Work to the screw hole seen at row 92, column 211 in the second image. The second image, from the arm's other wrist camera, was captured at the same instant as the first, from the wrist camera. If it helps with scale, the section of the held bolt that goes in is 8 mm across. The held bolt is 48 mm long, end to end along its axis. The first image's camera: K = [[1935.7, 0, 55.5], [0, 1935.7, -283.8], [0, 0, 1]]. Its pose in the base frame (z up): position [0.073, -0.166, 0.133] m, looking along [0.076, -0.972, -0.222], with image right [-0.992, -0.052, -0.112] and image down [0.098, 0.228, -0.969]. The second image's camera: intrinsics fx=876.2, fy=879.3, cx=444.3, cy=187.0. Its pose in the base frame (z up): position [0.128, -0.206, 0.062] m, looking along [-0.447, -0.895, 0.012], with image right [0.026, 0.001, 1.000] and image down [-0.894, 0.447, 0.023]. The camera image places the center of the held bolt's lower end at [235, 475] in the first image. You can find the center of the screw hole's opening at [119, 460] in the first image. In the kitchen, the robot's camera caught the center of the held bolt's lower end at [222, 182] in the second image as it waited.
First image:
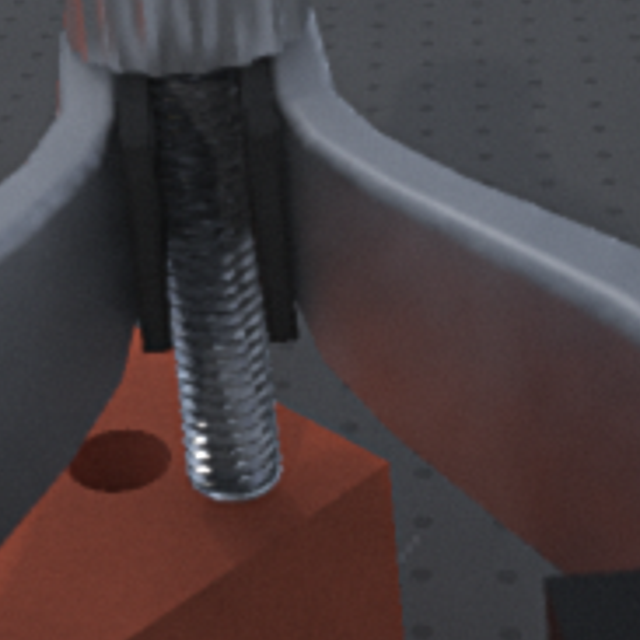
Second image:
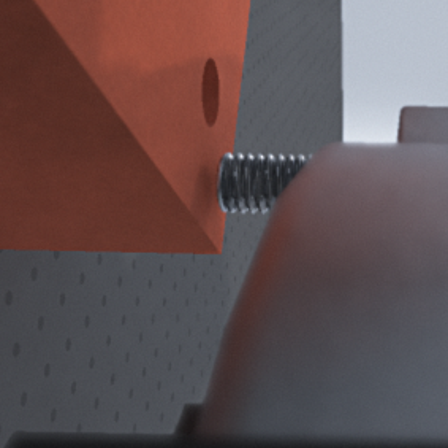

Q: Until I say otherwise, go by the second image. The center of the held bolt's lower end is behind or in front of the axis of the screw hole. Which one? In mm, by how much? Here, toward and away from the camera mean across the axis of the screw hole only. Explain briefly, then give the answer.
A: The second image: leading end at [222, 182], screw hole at [211, 92]
The first image: leading end at [235, 475], screw hole at [119, 460]
Let g be the gap along the axis, d the offset away from the second image's camera, and s the offset downward in the second image
s ≈ 11.8 mm
In the second image it looks 1.5 mm out along the axis: 0.97 g + 0.25 d - 0.01 s = 1.5
In the first image it looks 9.4 mm across the axis (right is positive): 0.48 d + 0.88 s = 9.4
Solving: g = 2.2 mm, d = -2.1 mm
=> 2.1 mm in front
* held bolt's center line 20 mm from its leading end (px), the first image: [212, 257]
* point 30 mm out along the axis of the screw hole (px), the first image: [81, 143]
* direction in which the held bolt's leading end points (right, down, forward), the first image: [0.11, 0.97, 0.22]
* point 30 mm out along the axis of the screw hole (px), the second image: [437, 98]
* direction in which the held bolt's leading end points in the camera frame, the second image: [-1.00, -0.02, -0.01]
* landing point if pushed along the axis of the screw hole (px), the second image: [206, 182]
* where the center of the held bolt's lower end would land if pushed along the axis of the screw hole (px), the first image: [237, 497]
